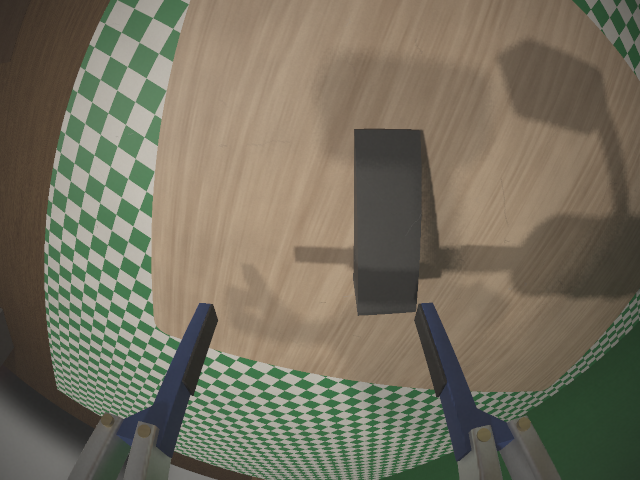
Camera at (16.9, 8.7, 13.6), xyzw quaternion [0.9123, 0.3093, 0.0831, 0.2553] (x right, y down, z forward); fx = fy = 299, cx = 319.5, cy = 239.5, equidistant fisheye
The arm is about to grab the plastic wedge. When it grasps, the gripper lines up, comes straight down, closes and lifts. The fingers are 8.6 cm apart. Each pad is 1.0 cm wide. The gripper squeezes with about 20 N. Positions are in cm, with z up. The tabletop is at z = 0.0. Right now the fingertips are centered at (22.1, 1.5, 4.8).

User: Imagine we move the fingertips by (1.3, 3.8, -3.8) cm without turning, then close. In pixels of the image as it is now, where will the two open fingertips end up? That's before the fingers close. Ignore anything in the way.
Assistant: (295, 223) and (464, 224)

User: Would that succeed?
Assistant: Yes

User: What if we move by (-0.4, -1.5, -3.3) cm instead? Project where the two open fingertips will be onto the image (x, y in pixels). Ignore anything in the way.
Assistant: (214, 280) and (375, 281)

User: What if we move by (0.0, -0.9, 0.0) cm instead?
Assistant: (207, 322) and (399, 324)
